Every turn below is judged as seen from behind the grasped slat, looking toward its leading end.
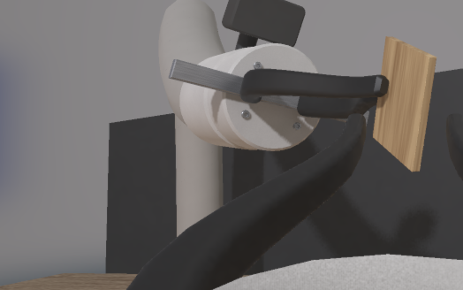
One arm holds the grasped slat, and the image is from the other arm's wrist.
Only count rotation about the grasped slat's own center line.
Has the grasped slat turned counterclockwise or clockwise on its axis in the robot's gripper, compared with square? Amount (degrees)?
Clockwise, 16°
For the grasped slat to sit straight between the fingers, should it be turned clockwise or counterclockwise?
Counterclockwise
